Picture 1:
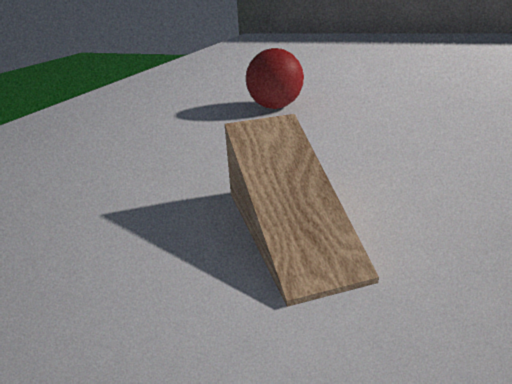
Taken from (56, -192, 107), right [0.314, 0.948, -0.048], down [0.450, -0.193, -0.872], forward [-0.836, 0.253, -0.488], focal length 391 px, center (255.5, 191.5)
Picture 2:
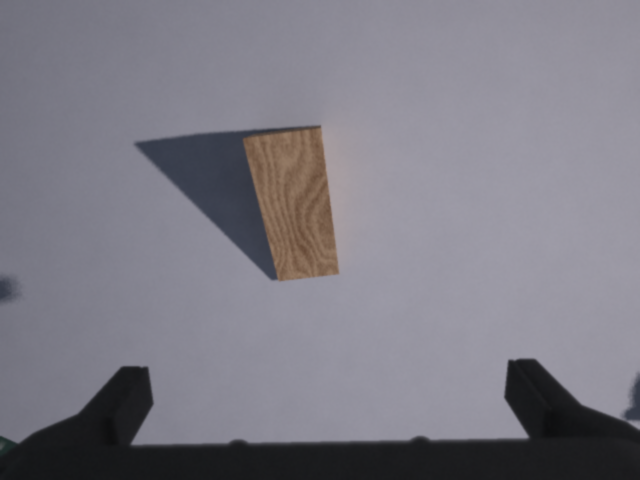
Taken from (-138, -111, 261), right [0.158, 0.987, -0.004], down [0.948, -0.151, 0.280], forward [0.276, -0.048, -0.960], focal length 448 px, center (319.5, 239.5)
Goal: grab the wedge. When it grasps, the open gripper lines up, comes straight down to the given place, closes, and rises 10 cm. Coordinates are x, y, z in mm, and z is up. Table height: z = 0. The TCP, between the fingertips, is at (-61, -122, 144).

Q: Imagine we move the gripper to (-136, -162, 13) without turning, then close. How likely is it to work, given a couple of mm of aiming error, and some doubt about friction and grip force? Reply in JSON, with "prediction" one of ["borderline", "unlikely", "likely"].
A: {"prediction": "unlikely"}
